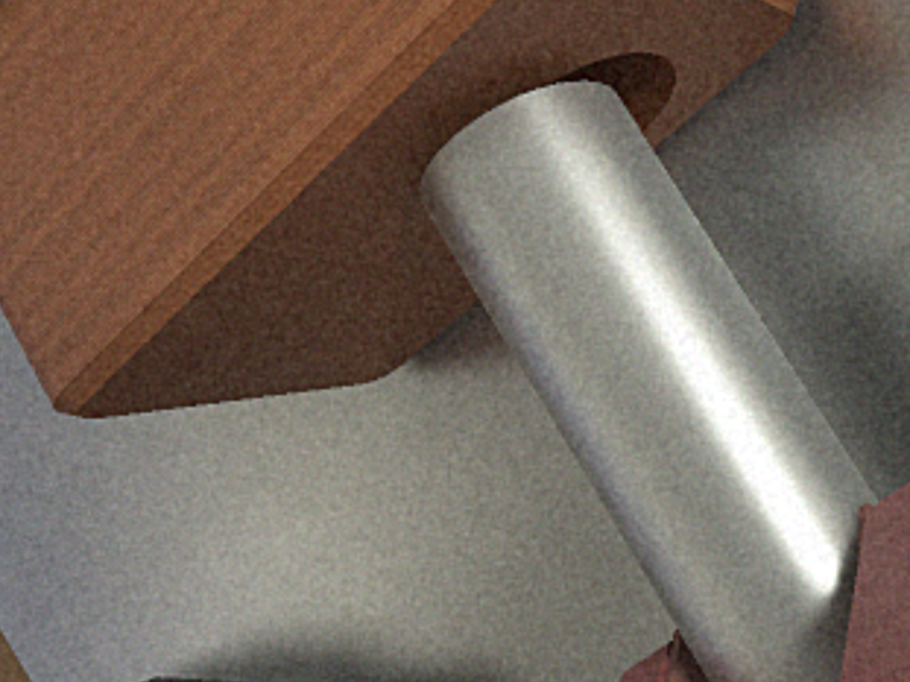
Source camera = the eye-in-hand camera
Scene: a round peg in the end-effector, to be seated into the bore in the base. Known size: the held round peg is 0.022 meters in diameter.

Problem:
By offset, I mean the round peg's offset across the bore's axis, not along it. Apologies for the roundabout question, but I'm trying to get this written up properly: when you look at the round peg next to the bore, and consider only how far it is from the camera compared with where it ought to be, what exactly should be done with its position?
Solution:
Move it farther from the camera
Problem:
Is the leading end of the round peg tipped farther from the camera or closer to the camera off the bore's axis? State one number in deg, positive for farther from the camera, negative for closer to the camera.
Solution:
0
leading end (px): [523, 151]
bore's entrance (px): [581, 123]
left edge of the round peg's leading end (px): [425, 207]
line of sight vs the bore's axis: 66°
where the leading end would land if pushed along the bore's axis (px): [512, 133]
